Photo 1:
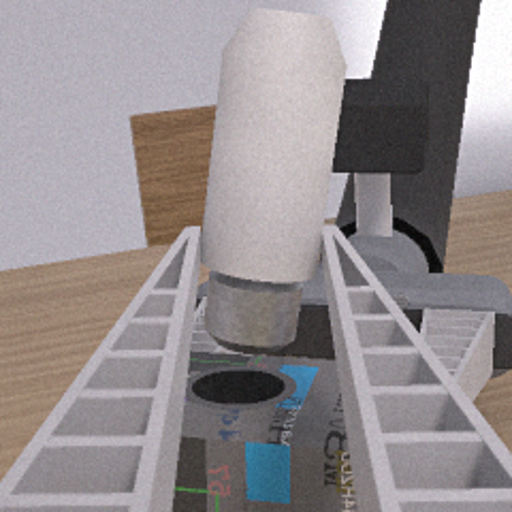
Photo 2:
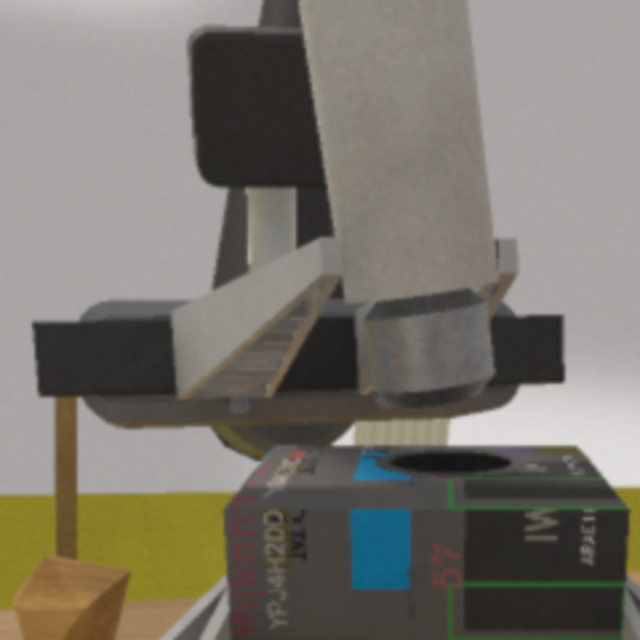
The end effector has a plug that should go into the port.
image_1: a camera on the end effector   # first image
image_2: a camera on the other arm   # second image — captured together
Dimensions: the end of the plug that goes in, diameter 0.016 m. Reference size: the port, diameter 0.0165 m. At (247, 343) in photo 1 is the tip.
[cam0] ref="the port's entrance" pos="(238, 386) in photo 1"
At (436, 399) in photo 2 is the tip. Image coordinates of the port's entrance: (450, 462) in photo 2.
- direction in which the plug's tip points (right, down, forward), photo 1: [-0.12, 0.96, 0.24]
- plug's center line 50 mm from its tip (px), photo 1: (286, 48)

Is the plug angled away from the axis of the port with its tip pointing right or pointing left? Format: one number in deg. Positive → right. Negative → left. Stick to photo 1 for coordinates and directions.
-8

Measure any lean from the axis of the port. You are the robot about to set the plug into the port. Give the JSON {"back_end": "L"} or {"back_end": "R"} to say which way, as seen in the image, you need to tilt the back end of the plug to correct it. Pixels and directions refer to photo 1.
{"back_end": "L"}
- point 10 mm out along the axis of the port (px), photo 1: (237, 332)
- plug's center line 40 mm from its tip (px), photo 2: (392, 70)
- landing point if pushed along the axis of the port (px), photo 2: (436, 461)

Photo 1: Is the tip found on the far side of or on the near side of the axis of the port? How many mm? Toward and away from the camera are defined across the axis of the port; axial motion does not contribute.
near side, 1.0 mm

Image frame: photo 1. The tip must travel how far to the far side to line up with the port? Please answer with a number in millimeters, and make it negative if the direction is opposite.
1.0
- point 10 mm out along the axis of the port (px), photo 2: (451, 387)

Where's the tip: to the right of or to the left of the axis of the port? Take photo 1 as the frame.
right

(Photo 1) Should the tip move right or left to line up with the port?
left
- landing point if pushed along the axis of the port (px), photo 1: (248, 388)
